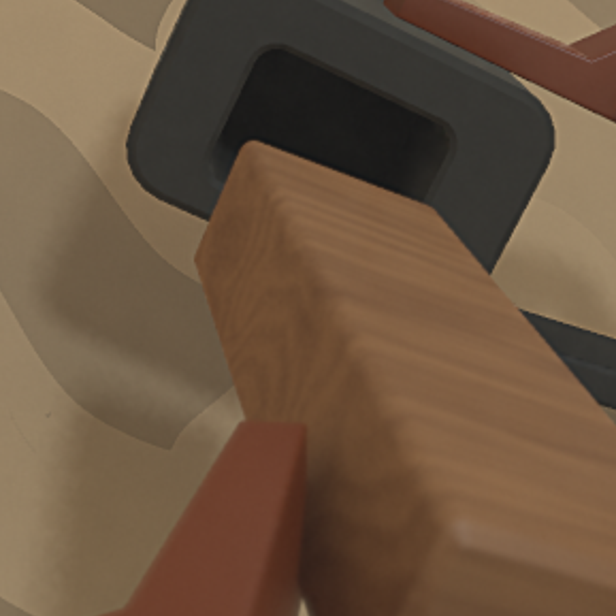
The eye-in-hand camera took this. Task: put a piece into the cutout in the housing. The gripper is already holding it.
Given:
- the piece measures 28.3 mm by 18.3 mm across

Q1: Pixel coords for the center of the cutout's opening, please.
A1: (330, 154)
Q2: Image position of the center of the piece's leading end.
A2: (315, 234)
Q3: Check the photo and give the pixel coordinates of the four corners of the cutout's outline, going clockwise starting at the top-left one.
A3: (265, 41), (459, 134), (393, 262), (200, 175)
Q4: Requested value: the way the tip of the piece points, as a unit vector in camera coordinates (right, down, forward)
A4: [-0.24, -0.32, 0.92]
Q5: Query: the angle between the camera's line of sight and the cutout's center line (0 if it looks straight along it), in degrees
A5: 13°
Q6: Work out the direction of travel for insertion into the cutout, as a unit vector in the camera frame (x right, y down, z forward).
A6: [-0.09, -0.25, 0.96]
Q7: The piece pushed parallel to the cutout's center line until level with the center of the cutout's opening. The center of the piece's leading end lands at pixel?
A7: (307, 183)
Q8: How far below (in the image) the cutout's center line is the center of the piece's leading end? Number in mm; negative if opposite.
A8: 4.3
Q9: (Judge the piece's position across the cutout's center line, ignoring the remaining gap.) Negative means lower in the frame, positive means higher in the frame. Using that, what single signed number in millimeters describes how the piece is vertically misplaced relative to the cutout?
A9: -4.3 mm
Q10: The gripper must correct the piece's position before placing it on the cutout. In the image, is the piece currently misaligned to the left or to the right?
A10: To the left
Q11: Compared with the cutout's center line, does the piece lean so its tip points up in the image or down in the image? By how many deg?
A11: Up, 4°
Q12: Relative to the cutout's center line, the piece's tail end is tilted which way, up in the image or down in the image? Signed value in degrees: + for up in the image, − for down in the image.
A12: -4
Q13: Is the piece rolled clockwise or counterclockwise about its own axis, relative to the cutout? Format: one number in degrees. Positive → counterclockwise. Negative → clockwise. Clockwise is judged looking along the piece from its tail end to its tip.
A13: 2
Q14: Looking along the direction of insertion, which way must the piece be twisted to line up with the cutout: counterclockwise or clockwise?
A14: clockwise
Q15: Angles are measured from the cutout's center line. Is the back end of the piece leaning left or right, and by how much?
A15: Right, 9°
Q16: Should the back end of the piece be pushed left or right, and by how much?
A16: Left, 9°
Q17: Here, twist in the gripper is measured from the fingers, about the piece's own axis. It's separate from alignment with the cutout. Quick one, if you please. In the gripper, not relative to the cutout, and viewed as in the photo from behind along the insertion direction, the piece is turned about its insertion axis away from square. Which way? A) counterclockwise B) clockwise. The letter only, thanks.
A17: B
